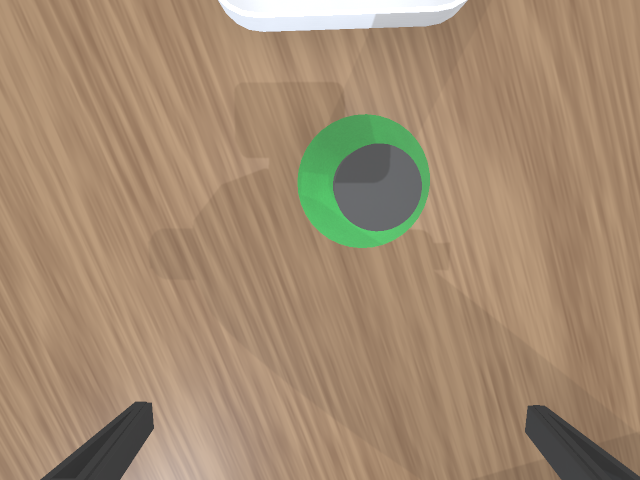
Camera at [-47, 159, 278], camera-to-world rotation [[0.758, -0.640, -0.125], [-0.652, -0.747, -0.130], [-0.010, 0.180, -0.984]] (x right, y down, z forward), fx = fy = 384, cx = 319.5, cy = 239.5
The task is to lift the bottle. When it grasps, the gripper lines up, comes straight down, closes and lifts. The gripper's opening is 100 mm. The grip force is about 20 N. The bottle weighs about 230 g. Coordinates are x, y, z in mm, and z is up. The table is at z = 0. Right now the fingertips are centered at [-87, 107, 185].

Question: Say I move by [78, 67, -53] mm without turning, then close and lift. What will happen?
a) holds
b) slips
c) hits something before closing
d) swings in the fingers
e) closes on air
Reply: e
